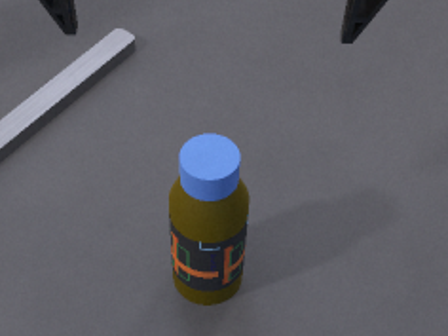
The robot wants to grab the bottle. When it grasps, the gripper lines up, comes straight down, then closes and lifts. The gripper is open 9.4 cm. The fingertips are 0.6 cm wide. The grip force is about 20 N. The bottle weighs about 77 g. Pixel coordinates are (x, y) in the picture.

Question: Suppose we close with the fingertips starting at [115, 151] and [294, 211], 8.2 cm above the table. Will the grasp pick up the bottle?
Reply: Yes.
